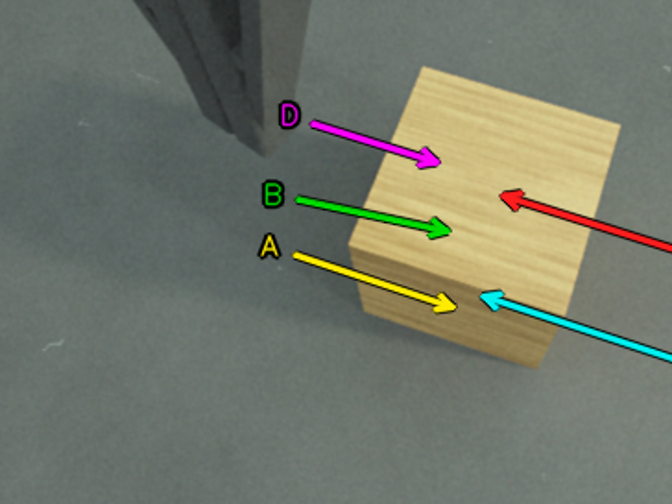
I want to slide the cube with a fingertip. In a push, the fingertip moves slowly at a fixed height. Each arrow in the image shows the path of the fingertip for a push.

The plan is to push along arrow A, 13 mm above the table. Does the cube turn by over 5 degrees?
Yes
